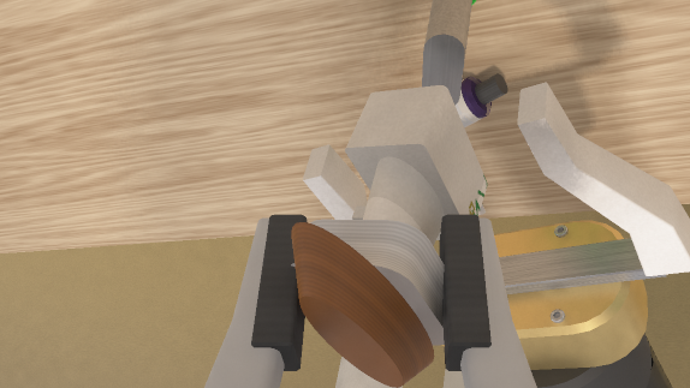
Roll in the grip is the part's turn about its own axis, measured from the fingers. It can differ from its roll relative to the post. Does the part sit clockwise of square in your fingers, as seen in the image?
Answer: No
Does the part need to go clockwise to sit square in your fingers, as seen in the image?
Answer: Yes
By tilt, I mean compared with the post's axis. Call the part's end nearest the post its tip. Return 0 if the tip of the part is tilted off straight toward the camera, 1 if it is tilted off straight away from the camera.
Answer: 0
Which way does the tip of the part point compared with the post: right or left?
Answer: Right
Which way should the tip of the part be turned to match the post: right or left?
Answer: Left
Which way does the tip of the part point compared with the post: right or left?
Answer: Right
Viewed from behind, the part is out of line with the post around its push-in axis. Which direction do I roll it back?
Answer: Clockwise
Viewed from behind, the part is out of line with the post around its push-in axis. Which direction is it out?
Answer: Counterclockwise
